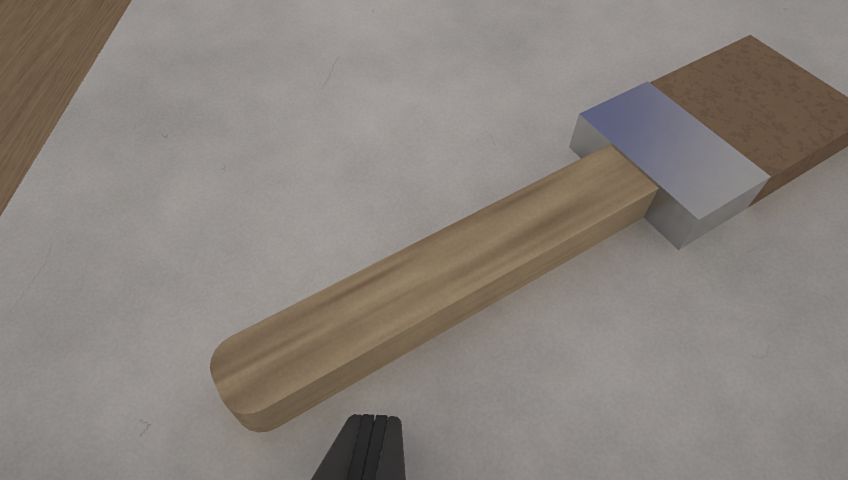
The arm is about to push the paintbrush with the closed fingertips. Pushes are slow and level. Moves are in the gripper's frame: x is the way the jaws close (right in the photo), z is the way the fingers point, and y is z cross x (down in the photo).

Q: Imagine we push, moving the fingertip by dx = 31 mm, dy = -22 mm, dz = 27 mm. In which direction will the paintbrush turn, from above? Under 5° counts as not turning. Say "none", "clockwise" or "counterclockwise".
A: none
